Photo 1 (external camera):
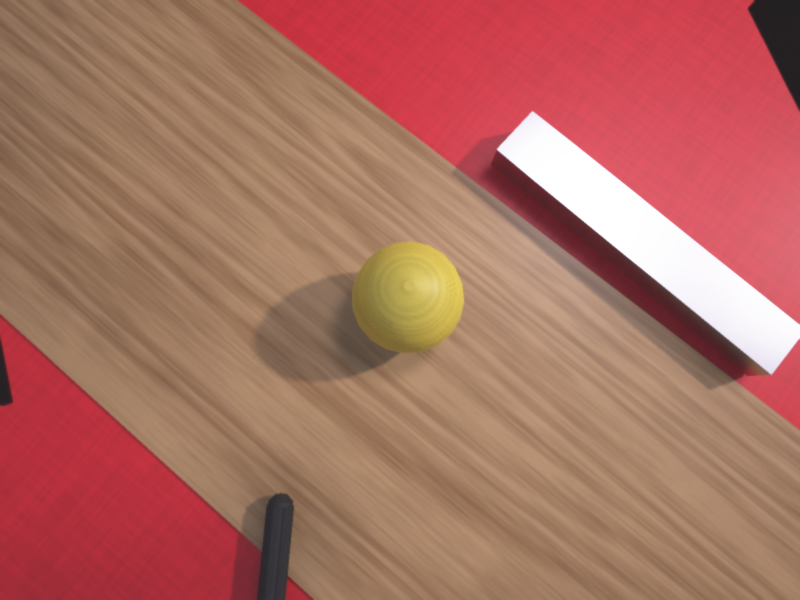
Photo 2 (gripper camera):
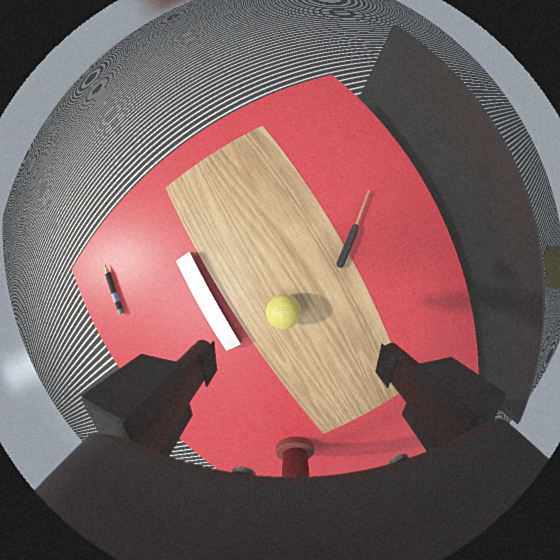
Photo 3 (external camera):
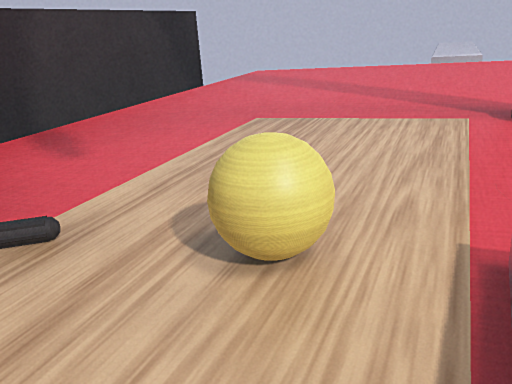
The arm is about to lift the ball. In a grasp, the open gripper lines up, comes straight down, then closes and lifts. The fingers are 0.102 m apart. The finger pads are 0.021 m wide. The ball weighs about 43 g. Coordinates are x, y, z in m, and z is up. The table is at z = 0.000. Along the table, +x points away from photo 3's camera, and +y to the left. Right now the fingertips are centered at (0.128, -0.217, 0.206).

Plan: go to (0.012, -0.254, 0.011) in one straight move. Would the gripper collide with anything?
Yes
